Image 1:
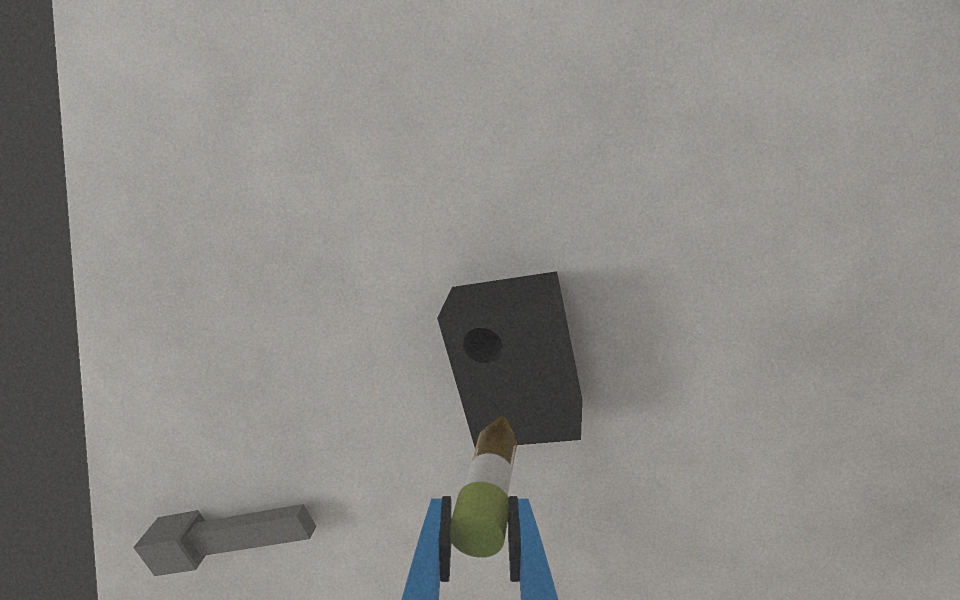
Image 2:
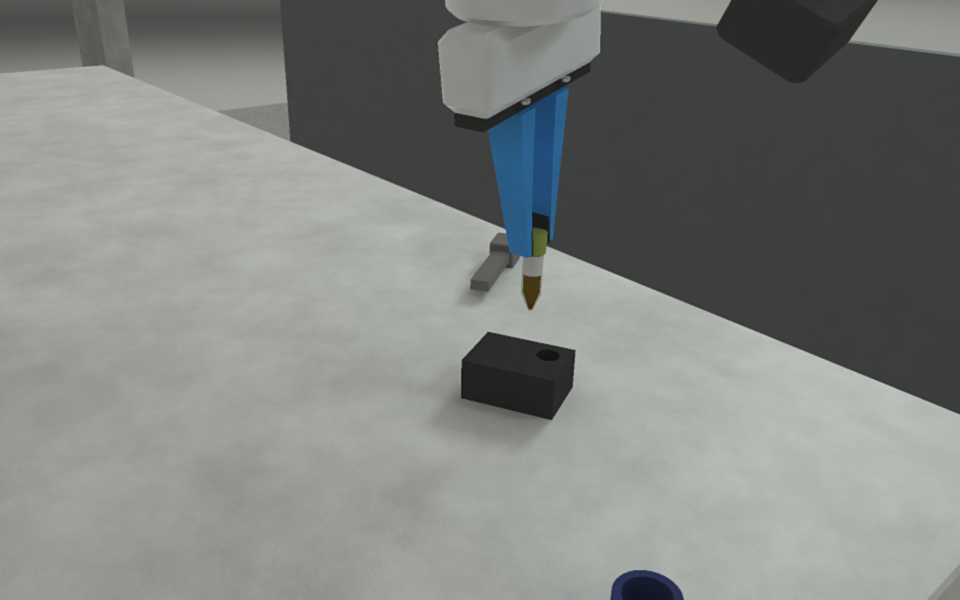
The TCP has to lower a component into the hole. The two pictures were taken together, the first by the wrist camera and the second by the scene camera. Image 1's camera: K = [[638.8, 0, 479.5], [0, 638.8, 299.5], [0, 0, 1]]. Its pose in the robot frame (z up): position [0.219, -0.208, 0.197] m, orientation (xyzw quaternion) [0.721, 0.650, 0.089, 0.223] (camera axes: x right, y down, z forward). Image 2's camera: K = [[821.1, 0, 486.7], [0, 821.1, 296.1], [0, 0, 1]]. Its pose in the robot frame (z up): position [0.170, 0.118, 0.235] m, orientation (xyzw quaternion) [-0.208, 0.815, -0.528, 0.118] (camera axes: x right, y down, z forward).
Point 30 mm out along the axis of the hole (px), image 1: (465, 398)
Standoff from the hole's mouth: 29 mm
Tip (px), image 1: (502, 420)
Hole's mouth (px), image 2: (548, 355)
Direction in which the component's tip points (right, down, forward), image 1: [0.17, -0.44, 0.88]
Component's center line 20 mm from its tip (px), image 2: (532, 274)
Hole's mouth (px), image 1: (482, 345)
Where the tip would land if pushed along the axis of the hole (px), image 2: (527, 358)
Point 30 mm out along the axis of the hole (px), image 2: (551, 305)

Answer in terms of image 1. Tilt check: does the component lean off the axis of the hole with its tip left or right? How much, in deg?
0 deg
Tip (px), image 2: (530, 309)
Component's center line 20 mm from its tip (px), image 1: (491, 466)
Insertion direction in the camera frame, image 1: [0.16, -0.44, 0.88]
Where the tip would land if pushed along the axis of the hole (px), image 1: (514, 365)

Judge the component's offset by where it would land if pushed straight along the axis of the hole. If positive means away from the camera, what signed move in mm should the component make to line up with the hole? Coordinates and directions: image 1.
-4 mm

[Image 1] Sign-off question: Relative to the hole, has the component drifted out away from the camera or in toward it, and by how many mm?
Out away from the camera, 4 mm
